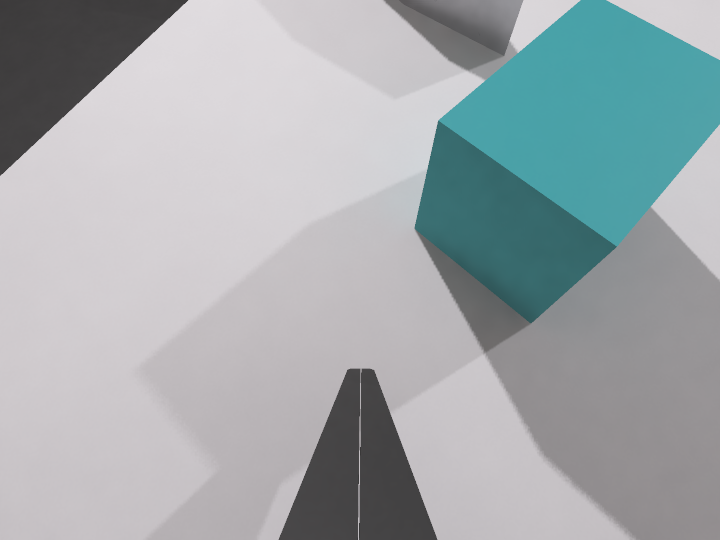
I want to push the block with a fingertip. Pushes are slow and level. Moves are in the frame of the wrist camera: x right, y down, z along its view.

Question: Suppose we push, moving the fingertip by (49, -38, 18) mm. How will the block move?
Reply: It slides, and turns counterclockwise by about 10° (seen from above).

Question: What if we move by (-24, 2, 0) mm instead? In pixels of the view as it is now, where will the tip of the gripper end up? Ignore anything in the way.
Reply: (258, 383)
